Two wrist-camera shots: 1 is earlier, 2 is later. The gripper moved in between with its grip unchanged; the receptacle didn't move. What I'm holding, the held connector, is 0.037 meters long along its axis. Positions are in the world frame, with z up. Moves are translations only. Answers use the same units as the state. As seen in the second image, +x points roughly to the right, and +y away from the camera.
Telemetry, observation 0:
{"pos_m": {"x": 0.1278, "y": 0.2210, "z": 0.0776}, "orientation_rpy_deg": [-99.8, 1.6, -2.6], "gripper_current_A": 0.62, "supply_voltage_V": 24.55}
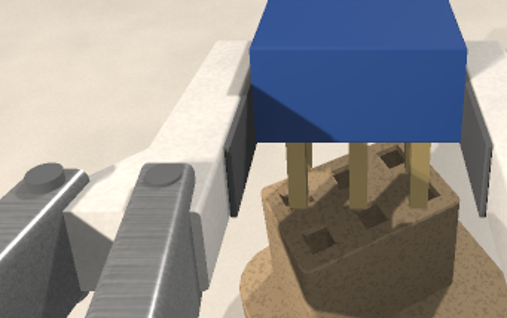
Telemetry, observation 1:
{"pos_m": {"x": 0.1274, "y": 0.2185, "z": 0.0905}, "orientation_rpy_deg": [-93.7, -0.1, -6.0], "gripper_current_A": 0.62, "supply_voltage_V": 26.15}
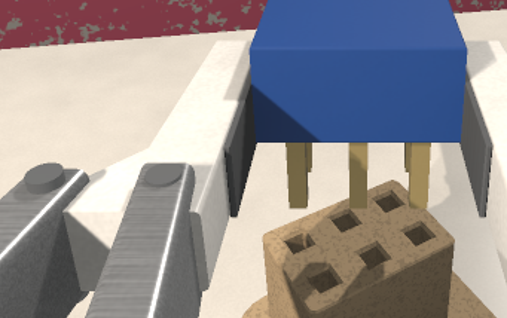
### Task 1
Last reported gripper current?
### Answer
0.62 A

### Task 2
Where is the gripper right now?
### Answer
{"x": 0.1274, "y": 0.2185, "z": 0.0905}

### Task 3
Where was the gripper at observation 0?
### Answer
{"x": 0.1278, "y": 0.2210, "z": 0.0776}

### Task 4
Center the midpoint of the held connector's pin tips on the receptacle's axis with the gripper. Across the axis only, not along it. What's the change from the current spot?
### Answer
{"x": 0.0001, "y": 0.0002, "z": 0.0000}
